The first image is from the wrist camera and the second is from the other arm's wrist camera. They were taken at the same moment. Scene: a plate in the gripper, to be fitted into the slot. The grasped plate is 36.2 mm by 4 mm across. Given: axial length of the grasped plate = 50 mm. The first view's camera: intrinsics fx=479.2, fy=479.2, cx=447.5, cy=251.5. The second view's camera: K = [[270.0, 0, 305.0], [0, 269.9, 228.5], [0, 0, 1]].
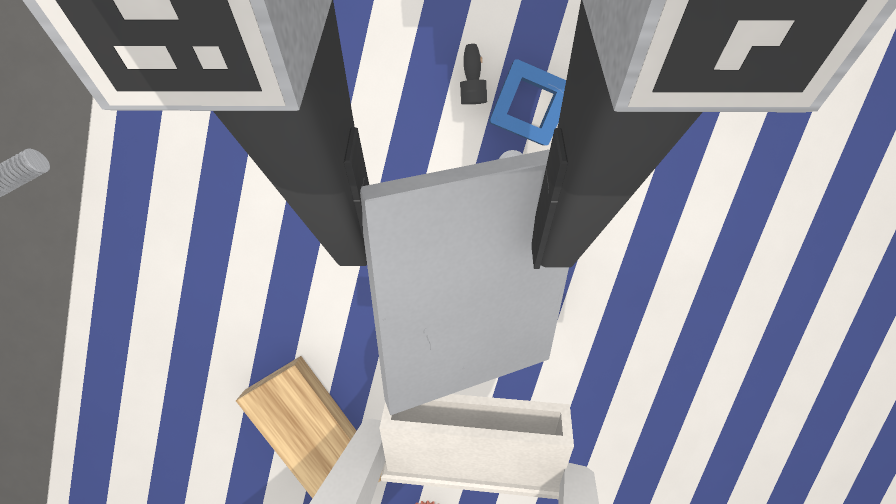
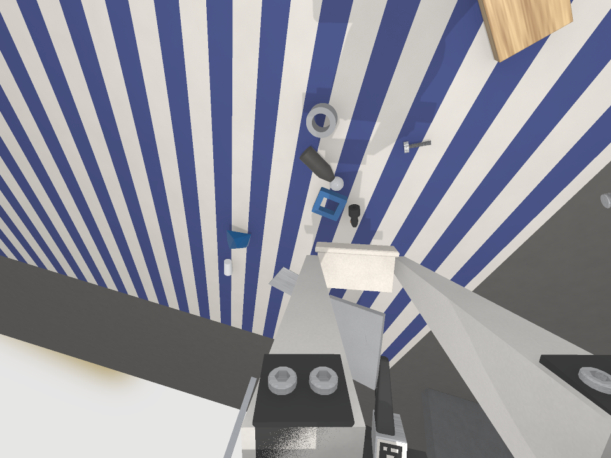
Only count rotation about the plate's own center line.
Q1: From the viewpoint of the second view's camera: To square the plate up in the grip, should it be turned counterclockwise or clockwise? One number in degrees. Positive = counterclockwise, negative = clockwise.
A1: 24
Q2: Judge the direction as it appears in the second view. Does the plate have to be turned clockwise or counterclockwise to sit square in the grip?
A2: Counterclockwise
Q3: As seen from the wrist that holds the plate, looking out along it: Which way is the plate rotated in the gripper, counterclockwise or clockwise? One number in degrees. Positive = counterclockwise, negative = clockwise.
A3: 24
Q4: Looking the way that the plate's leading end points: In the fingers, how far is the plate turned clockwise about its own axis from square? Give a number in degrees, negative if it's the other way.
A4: -24
